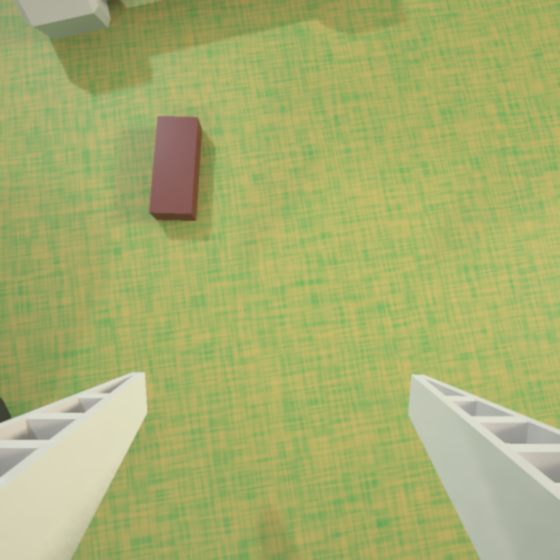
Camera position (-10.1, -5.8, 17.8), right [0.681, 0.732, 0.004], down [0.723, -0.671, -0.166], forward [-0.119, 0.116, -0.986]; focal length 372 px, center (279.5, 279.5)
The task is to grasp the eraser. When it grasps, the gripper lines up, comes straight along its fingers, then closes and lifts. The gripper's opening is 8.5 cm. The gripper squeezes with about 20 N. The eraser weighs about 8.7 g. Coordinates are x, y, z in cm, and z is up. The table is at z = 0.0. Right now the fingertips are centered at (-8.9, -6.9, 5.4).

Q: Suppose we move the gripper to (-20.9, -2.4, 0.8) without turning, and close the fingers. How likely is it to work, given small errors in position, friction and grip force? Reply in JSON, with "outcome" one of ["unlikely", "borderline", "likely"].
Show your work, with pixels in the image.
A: Open fingertips: (94, 132) and (265, 133)
Their height above the table: 0.8 cm
Way in: clear.
The fingers overlap it by 0.6 cm from their tips.
Width at the pads: 1.9 cm
Once gripped, the pads press on it head-on.
Weight: about 8.7 g
Center of mass: (176, 168)
The pads can hold that.
Answer: {"outcome": "likely"}

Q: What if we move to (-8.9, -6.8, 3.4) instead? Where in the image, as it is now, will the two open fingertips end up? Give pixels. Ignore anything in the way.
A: (166, 384) and (392, 385)

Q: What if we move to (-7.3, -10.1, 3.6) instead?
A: (121, 482) and (360, 484)

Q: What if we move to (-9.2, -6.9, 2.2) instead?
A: (168, 375) and (375, 377)

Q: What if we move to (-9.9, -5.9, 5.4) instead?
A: (150, 347) and (408, 349)
